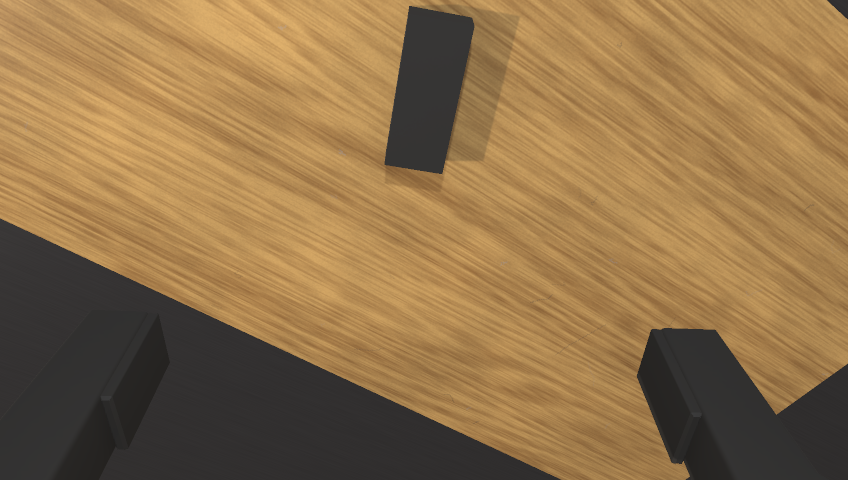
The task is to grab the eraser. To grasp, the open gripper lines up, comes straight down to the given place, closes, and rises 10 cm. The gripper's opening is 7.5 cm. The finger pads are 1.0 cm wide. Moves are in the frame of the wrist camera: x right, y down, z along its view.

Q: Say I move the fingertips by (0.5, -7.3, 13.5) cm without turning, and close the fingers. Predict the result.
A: It's held firmly, and lifts cleanly.
